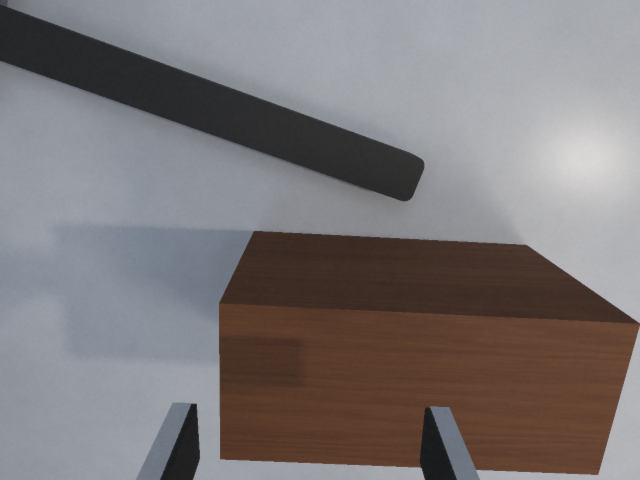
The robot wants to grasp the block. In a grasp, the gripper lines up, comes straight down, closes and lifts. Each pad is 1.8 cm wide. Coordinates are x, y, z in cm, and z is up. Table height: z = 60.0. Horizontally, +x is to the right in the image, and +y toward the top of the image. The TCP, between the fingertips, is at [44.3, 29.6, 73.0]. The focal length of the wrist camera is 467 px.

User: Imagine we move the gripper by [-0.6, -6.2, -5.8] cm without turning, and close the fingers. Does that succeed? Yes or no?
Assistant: No

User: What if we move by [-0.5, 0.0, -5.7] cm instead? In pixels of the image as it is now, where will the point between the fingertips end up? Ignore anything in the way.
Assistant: [300, 333]

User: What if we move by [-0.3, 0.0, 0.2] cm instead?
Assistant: [298, 438]
